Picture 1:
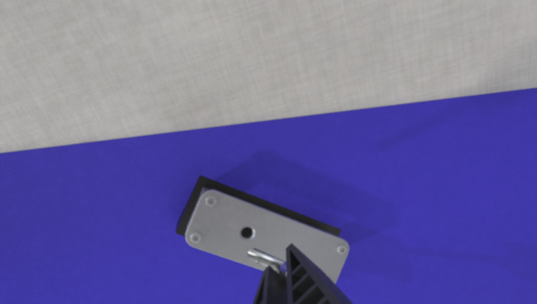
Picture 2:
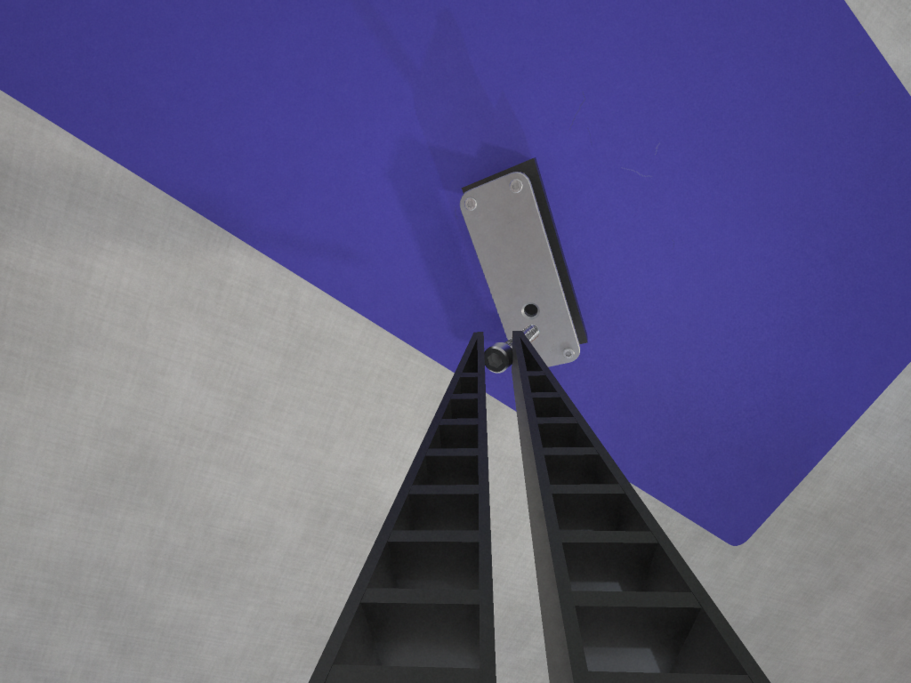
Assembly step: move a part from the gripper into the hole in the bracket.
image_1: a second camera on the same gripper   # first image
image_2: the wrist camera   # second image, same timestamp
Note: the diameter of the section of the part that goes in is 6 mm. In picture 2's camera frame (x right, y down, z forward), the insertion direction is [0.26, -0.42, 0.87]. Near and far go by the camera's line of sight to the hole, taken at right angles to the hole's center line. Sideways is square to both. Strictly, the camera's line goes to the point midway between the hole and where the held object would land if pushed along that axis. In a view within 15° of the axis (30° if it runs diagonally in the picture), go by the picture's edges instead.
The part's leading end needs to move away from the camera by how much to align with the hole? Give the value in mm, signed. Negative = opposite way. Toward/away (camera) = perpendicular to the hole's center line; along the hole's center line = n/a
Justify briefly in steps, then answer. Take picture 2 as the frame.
Picture 2: tip at [532, 331], hole at [530, 311]
Picture 1: tip at [253, 253], hole at [247, 233]
Let g be the gap along the axis, d the offset away from picture 2's camera, and s the offset to the right in picture 2
s ≈ 2.9 mm
In picture 2 it looks 7.7 mm out along the axis: 0.36 g + 0.93 d - 0.02 s = 7.7
In picture 1 it looks 9.4 mm out along the axis: 0.33 g - 0.94 d + 0.11 s = 9.4
Solving: g = 24.4 mm, d = -1.1 mm
=> 1.1
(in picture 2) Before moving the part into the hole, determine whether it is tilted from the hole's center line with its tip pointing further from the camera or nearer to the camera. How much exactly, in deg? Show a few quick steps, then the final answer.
Tip at [532, 331]
30 mm back along its center line: [504, 353]
If it were straight, that would be at [525, 366]
The difference has a component of 6.2 px nearer to the camera
At about 2.56 px/mm, that's 6.2 / 2.56 = 2.4 mm
Its tail end leans asin(2.4 / 30) = 5° that way, so its tip points further from the camera
=> 5° further
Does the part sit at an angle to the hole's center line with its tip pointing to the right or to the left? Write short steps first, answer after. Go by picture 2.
Tip at [532, 331]
30 mm back along its center line: [504, 353]
If it were straight, that would be at [525, 366]
The difference has a component of 23.0 px to the left
At about 2.94 px/mm, that's 23.0 / 2.94 = 7.8 mm
Its tail end leans asin(7.8 / 30) = 15° that way, so its tip points to the right
=> Right
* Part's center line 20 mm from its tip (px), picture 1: [273, 264]
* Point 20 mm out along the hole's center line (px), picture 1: [254, 245]
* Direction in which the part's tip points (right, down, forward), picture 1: [-0.46, 0.00, 0.89]
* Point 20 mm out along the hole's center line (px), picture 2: [526, 328]
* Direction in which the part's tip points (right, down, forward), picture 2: [0.48, -0.27, 0.83]
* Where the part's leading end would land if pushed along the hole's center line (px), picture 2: [537, 310]
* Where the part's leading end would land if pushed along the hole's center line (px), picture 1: [244, 238]
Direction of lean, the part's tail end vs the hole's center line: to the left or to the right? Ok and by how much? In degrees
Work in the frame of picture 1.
16° right
